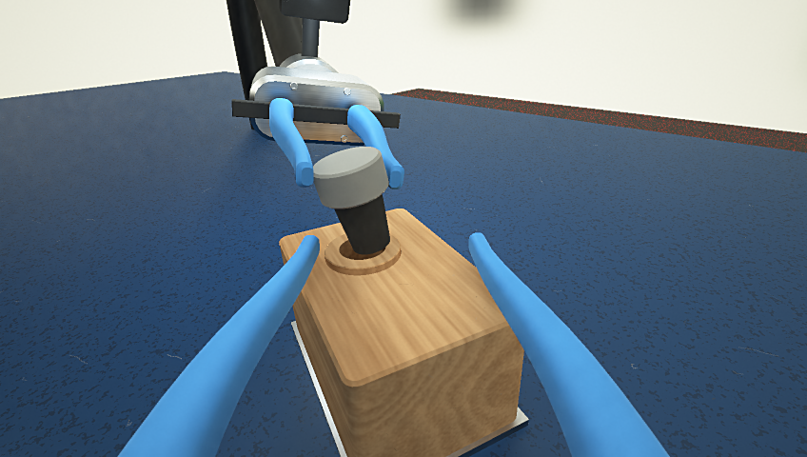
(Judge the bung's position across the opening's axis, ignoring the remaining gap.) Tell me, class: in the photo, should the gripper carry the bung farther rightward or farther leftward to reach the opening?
It should carry it farther leftward.
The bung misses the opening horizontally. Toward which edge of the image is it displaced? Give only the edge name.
right
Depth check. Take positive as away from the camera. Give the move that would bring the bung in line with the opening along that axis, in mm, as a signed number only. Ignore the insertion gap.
+3.0
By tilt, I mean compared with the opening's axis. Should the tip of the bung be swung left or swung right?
It should be swung left.
